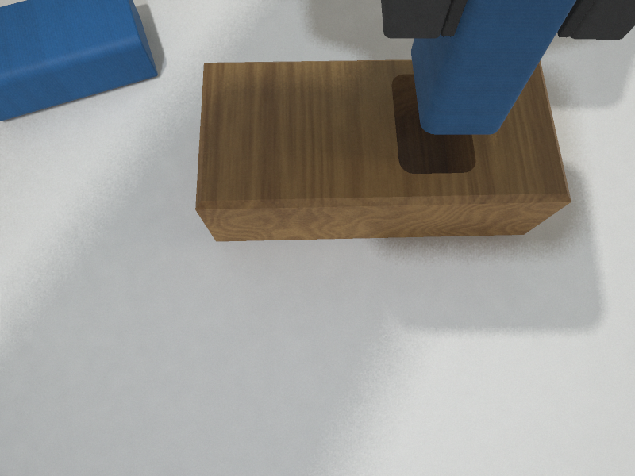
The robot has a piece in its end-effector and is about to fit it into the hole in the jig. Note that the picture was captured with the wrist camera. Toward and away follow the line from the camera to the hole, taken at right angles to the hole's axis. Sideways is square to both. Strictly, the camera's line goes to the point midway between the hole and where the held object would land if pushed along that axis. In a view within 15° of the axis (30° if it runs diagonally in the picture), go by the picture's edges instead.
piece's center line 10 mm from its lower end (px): (468, 48)
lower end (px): (452, 87)
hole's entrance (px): (432, 121)
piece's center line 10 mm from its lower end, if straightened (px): (469, 53)
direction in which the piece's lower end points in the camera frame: [-0.01, 0.42, 0.91]
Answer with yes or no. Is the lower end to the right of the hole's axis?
yes
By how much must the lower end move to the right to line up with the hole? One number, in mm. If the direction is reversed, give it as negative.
-1
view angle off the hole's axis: 36°
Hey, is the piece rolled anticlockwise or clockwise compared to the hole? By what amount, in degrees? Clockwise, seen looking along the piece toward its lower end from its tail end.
clockwise, 1°
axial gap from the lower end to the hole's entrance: 8 mm
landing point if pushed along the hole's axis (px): (441, 110)
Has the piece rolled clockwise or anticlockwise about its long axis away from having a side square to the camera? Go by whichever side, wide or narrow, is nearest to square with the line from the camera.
anticlockwise
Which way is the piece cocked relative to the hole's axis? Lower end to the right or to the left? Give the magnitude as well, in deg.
right, 3°
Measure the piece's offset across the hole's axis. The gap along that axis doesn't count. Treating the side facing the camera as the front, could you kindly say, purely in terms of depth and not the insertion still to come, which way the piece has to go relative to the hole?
Toward the front
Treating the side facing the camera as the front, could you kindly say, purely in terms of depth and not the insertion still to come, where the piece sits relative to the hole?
Behind it
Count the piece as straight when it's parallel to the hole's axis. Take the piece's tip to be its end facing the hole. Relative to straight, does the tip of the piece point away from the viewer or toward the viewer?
toward
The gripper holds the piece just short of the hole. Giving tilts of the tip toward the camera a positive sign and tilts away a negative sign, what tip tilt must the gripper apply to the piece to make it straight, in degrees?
-6°
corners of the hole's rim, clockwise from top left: (390, 74), (462, 73), (477, 172), (400, 174)
